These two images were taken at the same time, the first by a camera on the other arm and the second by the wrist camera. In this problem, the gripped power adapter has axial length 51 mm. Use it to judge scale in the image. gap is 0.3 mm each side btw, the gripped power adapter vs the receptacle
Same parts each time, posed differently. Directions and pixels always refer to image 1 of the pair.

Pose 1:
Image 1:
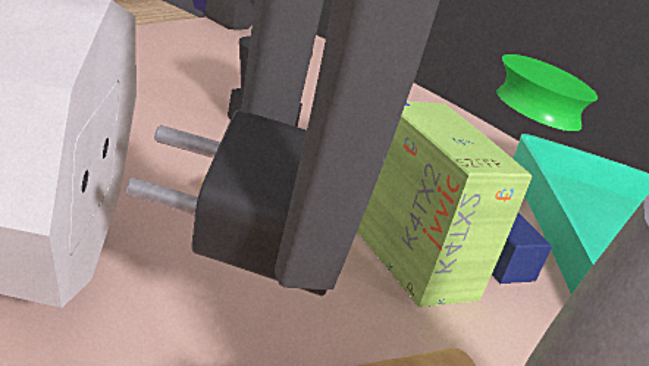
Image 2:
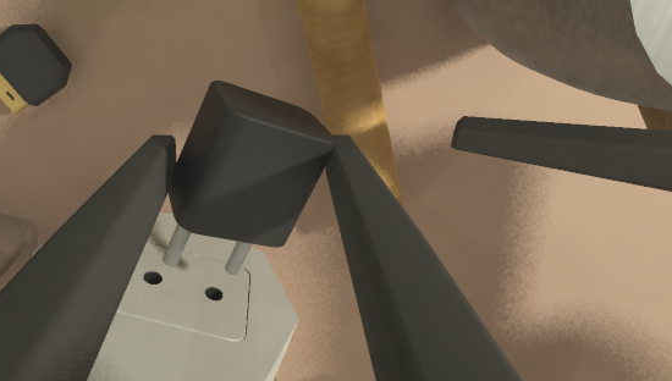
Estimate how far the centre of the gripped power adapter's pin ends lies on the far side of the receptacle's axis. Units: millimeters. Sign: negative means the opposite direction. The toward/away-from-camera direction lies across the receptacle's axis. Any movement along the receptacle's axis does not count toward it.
-5.2
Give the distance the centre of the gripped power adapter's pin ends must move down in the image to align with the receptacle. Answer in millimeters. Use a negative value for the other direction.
3.5

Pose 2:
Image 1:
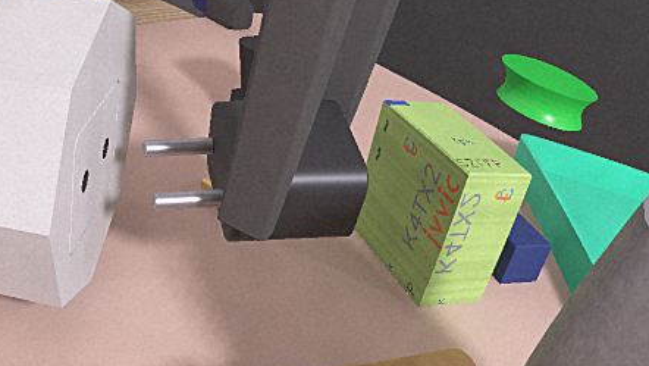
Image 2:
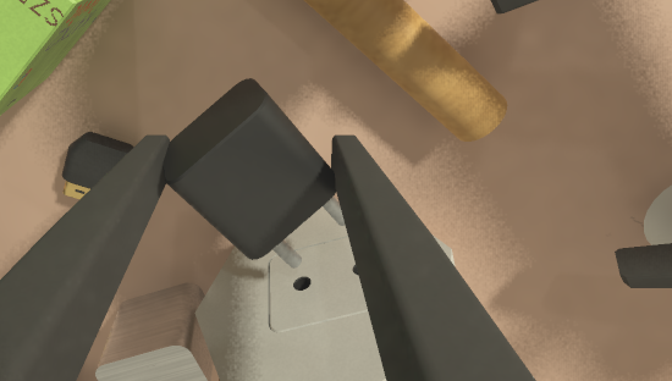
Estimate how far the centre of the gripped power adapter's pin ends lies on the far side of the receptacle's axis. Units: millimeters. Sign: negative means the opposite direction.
-0.2
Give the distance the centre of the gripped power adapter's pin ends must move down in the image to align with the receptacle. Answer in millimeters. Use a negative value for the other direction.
0.0

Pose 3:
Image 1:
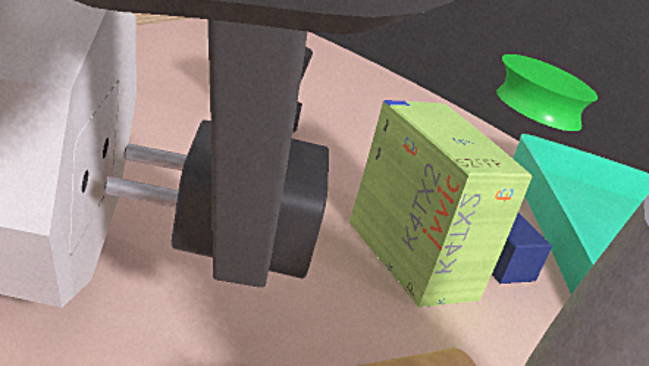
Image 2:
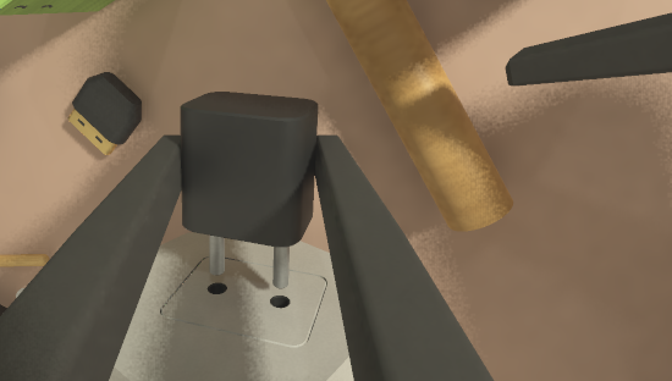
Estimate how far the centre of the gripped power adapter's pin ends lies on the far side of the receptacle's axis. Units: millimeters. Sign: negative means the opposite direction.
-0.1
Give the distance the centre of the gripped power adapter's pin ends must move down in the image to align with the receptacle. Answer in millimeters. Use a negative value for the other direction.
0.1

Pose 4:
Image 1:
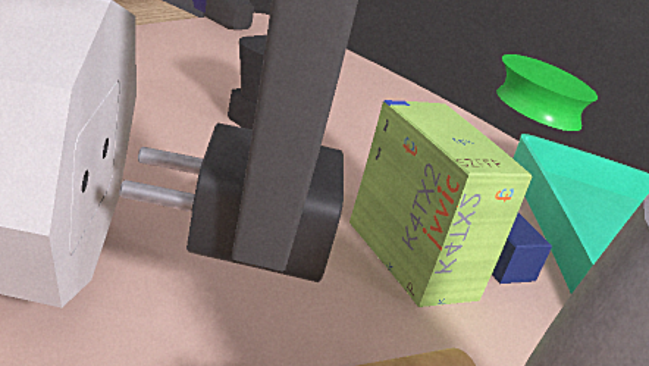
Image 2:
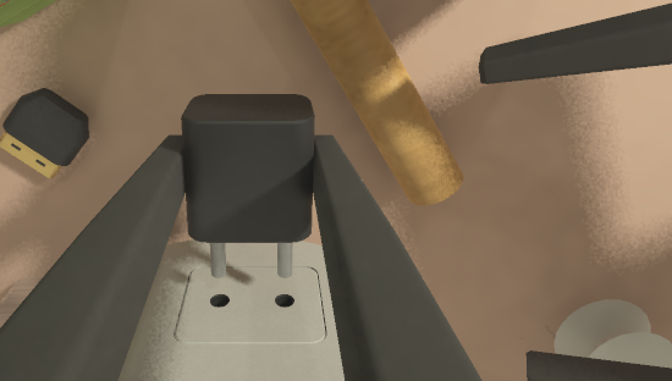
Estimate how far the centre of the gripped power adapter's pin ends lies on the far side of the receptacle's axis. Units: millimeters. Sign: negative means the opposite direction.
0.0
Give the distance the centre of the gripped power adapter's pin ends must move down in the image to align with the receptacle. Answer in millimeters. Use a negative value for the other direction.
0.0
